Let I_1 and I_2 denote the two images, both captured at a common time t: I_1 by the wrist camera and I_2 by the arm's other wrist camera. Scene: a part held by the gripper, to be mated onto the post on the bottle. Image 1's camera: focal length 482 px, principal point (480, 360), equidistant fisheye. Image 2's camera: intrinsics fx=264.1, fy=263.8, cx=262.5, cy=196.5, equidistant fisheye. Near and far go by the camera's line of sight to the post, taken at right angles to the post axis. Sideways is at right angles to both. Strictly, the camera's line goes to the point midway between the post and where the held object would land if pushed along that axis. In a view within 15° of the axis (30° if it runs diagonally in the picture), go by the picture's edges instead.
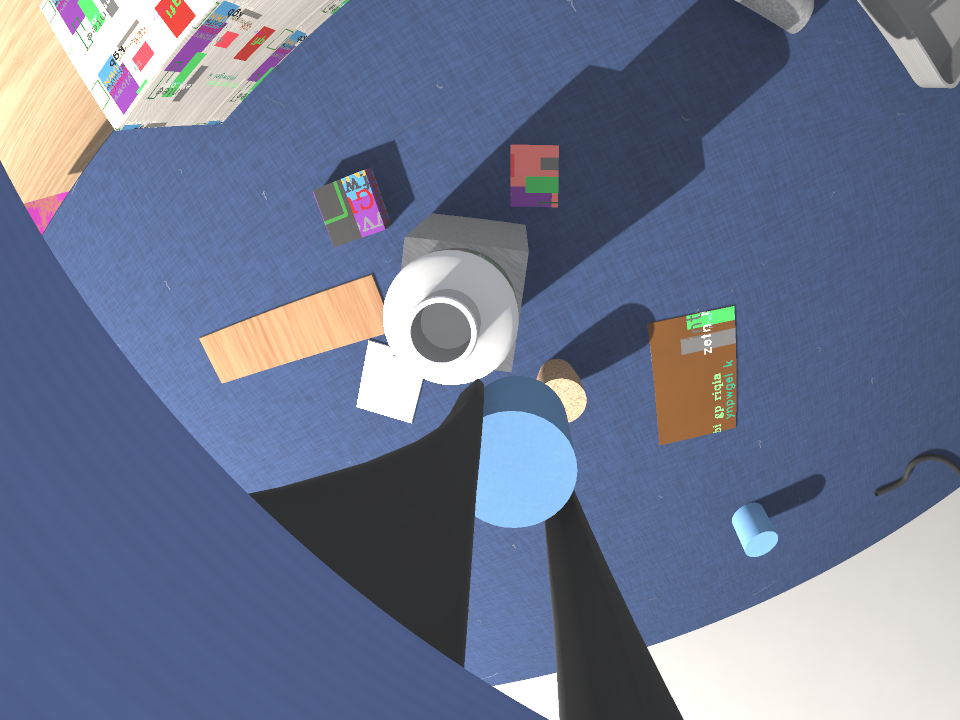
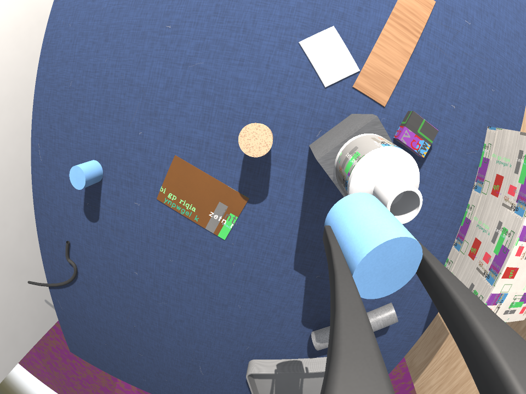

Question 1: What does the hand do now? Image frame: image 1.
Tilt the part's back end 3.9° right and 2.8° away from the camera, pivoting on its leading end. Move the part 25.3 mm left and 18.6 mm towards the camera. Then slide it straight on.
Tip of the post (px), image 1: (440, 333)
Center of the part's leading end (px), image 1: (517, 424)
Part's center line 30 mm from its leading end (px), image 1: (512, 469)
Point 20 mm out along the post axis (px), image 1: (430, 349)
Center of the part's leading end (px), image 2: (354, 221)
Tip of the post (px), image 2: (405, 206)
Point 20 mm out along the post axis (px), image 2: (425, 228)
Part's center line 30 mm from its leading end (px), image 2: (386, 267)
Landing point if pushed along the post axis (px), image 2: (346, 208)
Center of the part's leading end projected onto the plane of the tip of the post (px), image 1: (516, 409)
